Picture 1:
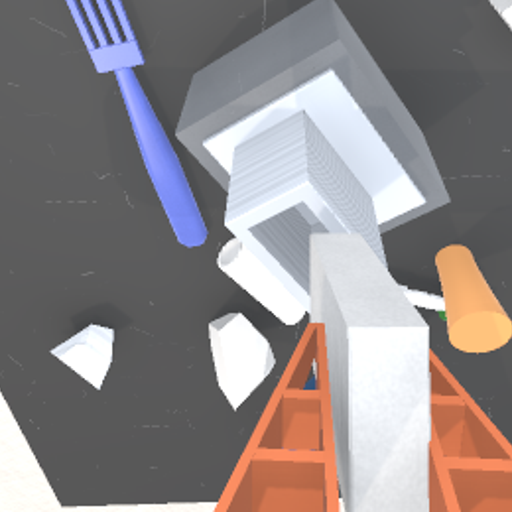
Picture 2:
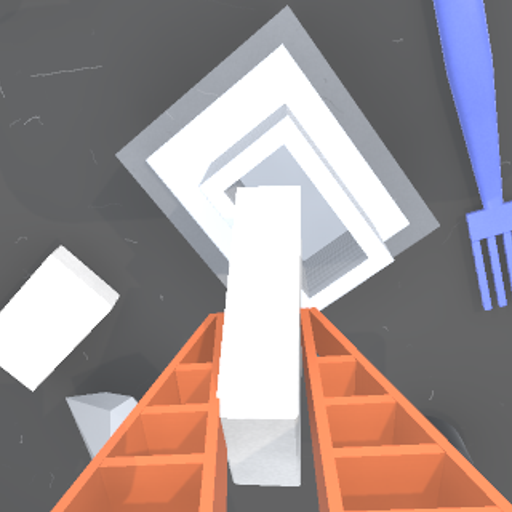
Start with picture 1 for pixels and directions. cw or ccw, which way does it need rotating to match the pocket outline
ccw
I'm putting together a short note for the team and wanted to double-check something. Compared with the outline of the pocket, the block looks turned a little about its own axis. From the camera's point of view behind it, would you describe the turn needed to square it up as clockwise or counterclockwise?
Counterclockwise
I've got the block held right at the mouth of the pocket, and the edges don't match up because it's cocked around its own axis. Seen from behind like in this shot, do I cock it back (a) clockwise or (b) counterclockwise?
b
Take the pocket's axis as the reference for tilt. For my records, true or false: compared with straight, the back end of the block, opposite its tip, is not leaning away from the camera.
True
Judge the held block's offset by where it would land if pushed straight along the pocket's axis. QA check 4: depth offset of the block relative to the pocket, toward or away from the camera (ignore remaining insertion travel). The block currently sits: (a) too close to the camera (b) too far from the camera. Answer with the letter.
b
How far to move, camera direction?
1.8 mm toward the camera.
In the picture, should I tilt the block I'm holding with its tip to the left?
No
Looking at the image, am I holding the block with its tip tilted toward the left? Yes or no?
Yes
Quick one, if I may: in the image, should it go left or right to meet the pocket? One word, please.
left
